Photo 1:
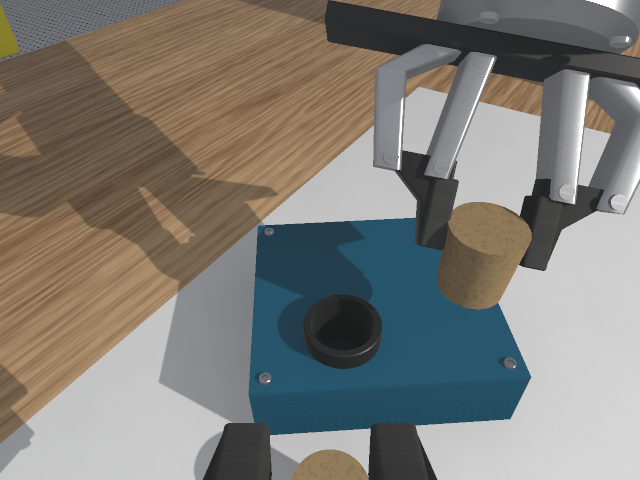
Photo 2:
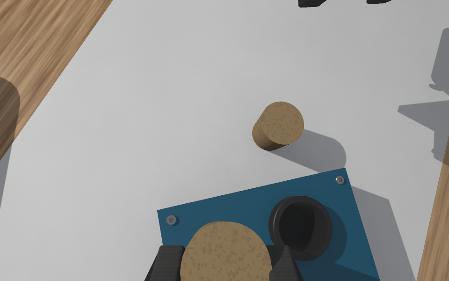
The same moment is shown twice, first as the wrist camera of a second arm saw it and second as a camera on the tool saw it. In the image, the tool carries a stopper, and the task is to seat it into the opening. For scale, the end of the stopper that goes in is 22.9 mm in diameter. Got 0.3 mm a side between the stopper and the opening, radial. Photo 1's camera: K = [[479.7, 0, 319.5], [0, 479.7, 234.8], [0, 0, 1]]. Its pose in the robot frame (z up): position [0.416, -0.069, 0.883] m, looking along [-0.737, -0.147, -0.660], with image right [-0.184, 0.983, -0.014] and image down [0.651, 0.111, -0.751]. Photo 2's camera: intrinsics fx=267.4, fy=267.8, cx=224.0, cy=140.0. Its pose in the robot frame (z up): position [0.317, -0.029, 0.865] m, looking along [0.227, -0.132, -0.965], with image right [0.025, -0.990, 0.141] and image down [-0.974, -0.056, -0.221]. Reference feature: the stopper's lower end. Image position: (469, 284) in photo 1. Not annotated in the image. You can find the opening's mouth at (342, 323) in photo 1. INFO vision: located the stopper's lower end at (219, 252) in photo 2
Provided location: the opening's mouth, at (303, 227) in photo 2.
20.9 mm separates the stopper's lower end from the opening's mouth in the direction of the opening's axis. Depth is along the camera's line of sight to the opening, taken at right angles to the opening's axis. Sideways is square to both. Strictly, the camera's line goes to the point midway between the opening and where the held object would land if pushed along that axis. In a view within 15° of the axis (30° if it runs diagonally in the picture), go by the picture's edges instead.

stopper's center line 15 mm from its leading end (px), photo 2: (223, 261)
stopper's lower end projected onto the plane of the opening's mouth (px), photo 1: (458, 323)
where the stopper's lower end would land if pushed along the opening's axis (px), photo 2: (213, 243)
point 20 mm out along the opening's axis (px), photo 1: (343, 285)
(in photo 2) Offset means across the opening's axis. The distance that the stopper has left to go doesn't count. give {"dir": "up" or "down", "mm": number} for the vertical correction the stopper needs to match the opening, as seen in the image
{"dir": "up", "mm": 22}
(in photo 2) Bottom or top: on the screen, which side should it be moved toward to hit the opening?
top
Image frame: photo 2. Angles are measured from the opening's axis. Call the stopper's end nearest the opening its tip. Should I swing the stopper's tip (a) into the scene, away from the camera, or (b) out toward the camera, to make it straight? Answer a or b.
b
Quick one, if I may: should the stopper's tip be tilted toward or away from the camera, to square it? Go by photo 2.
Toward
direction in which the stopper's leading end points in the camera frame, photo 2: [-0.10, 0.23, 0.97]
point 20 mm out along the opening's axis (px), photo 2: (325, 232)
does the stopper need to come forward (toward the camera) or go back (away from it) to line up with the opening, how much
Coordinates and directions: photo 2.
back, 35 mm
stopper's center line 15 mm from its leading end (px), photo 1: (480, 251)
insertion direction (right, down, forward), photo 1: [0.01, 0.75, 0.66]
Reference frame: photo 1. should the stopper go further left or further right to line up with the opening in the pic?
further left
